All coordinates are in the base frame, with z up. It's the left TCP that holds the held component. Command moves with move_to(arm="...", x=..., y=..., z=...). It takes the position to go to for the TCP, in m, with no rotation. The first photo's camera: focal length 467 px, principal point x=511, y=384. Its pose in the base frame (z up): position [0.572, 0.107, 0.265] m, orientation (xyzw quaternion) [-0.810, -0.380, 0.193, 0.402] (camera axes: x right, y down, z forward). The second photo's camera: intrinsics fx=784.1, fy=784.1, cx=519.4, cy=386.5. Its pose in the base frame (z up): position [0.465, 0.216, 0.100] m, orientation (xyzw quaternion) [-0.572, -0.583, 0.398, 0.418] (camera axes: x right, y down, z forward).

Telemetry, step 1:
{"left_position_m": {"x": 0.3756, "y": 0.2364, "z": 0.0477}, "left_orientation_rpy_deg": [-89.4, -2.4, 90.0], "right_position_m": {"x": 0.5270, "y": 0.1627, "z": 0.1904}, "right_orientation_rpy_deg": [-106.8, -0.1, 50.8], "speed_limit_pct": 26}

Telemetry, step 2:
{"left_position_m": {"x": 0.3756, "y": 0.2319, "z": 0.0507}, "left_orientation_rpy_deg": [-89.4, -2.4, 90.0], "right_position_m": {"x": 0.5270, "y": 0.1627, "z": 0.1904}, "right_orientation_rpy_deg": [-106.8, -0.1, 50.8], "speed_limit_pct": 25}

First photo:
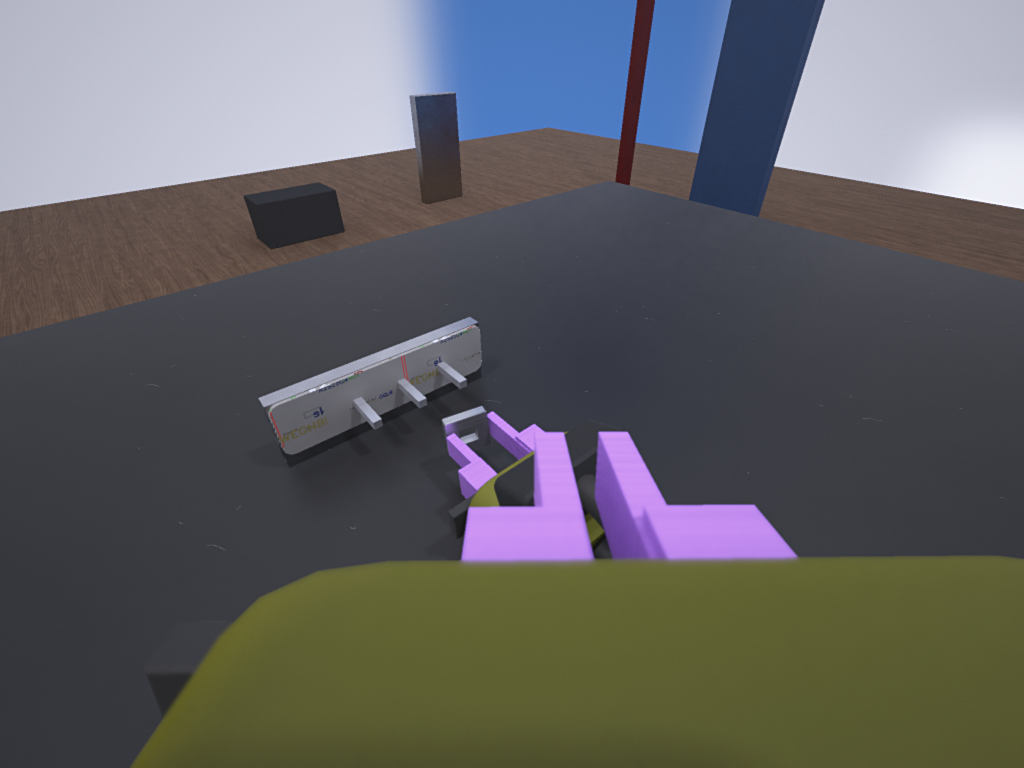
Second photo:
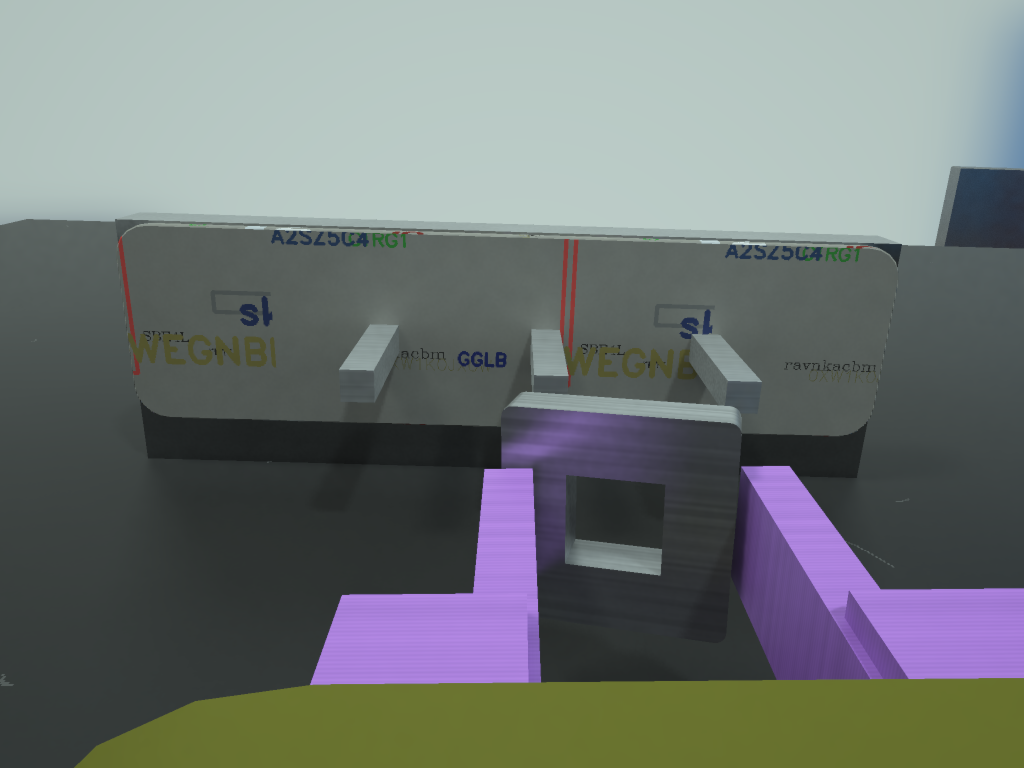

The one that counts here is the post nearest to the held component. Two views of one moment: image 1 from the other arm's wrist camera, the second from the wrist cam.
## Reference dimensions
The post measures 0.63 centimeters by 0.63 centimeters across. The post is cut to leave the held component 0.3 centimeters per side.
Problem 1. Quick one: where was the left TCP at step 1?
{"x": 0.3756, "y": 0.2364, "z": 0.0477}
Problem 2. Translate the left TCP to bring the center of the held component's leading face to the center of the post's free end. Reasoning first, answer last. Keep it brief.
Now at {"x": 0.3756, "y": 0.2319, "z": 0.0507}
Move by {"x": -0.0417, "y": -0.0079, "z": 0.0004}
x: 0.3756 - 0.0417 = 0.3339
y: 0.2319 - 0.0079 = 0.2240
z: 0.0507 + 0.0004 = 0.0511
Answer: move_to(arm="left", x=0.3339, y=0.2240, z=0.0511)
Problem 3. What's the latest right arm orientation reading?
[-106.8, -0.1, 50.8]
